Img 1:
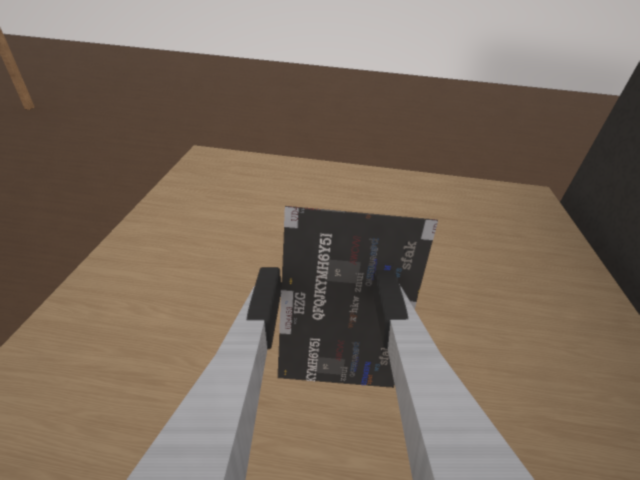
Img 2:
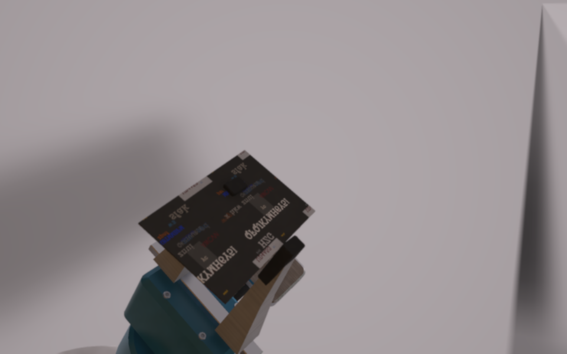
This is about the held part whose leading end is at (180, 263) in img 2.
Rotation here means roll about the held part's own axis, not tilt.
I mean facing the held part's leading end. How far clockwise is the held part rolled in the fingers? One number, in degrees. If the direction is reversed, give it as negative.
-1.0

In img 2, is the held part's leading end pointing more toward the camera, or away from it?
Toward

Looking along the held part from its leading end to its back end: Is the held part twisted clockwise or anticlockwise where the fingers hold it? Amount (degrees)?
Anticlockwise, 1.0°

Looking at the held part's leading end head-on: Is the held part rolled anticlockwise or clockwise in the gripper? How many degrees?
Anticlockwise, 1.0°
